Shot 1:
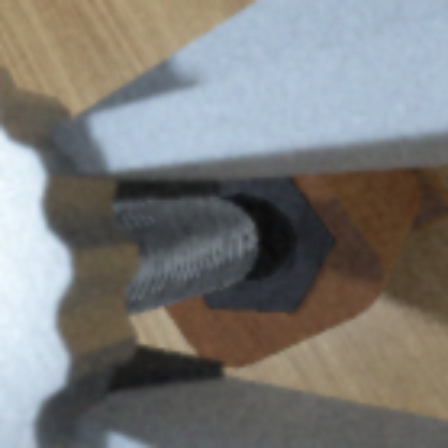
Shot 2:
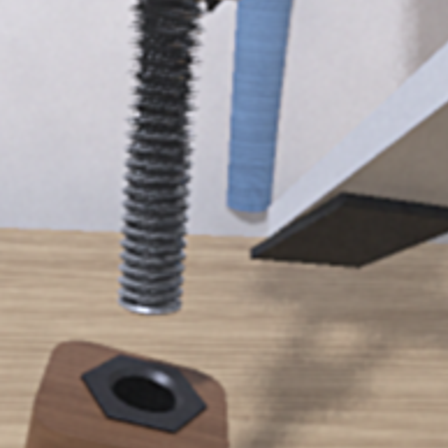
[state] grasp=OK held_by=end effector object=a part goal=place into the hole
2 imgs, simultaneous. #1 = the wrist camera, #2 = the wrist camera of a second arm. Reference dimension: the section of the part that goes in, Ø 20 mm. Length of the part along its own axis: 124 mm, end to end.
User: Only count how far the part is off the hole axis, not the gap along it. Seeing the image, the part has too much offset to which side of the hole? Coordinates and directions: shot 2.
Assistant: The left
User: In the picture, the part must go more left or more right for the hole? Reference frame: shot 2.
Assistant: More right
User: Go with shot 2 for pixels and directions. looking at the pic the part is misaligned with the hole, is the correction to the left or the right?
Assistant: to the right
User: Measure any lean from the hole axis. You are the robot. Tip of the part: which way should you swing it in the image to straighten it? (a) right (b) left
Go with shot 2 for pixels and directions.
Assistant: b
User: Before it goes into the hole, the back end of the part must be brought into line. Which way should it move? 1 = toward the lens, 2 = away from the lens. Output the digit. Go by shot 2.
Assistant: 1
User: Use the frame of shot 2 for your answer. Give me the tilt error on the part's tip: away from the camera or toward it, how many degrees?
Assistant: Toward the camera, 8°
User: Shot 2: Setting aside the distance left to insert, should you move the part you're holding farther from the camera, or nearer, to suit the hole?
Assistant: Nearer
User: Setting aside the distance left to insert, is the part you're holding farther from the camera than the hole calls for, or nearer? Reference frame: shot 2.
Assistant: Farther
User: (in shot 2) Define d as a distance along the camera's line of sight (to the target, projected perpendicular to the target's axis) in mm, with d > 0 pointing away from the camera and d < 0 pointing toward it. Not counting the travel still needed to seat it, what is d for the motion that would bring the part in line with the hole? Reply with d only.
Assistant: -4.4
